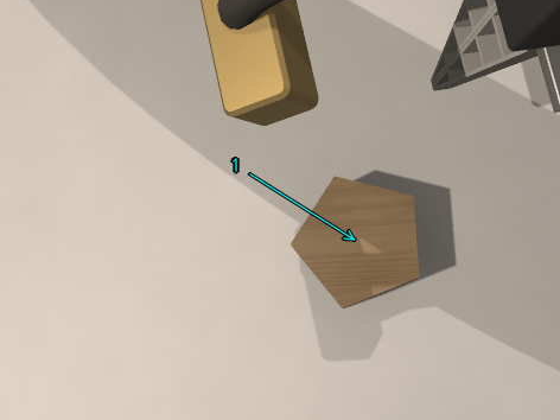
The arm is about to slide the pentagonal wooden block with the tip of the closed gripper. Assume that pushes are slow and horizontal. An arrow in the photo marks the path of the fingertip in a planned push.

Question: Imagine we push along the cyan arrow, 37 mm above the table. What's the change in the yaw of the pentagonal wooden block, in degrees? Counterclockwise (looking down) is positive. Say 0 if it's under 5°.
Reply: 0
